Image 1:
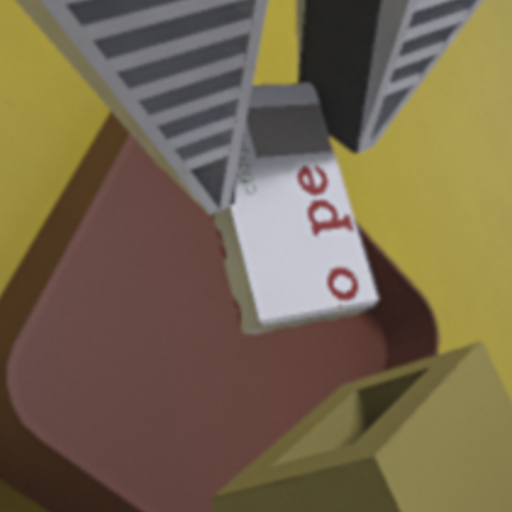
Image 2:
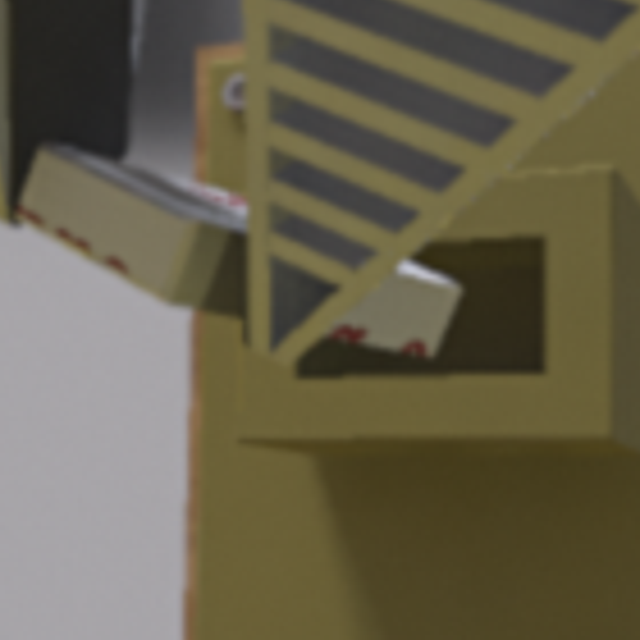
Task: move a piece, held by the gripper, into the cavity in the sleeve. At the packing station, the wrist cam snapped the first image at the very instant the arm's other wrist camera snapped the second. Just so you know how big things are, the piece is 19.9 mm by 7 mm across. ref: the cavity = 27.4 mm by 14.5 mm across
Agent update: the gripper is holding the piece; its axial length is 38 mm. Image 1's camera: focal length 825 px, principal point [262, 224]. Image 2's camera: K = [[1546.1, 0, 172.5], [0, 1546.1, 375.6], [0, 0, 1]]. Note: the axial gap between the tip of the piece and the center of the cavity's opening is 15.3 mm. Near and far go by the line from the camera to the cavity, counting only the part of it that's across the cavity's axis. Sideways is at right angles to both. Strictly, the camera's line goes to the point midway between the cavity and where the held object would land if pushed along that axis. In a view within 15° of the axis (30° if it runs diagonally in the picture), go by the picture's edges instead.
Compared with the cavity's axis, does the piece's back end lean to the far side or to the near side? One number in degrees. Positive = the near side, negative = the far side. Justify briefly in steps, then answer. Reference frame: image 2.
If it were straight, the piece would be seen about 20° from end-on
It's seen about 36° from end-on
Its back end leans 36 - 20 = 16° to the far side, so its tip points to the near side
So: -16
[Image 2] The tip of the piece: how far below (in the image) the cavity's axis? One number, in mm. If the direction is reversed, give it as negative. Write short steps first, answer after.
Tip at [372, 285], cavity at [416, 309]
Gap along the axis ≈ 15.3 mm
Pushed straight in, it lands at [416, 308]
Its miss has a component of 0.7 px toward the top of the picture
Scale that way ≈ 9.44 px/mm
Offset = 0.7 / 9.44 = 0.1 mm
So: -0.1
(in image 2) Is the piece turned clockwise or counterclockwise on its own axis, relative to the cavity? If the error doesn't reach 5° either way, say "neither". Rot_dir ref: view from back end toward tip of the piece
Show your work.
Across its tip, its midline runs from [361, 311] to [384, 258]
Matched to the cavity, that would run from [372, 313] to [373, 256]
So it's rolled about 27° clockwise
So: Clockwise
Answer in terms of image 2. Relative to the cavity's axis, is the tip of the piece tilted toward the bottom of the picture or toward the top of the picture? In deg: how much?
Up, 8°
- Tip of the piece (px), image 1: [311, 319]
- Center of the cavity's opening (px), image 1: [355, 413]
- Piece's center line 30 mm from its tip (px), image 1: [262, 138]
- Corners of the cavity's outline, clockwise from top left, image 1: [271, 465], [356, 390], [430, 367], [354, 443]
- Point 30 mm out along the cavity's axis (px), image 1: [269, 231]
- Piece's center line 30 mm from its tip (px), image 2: [165, 234]
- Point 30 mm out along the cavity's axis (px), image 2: [323, 259]
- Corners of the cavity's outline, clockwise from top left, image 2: [296, 249], [546, 234], [546, 373], [293, 379]
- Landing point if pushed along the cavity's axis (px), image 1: [355, 413]
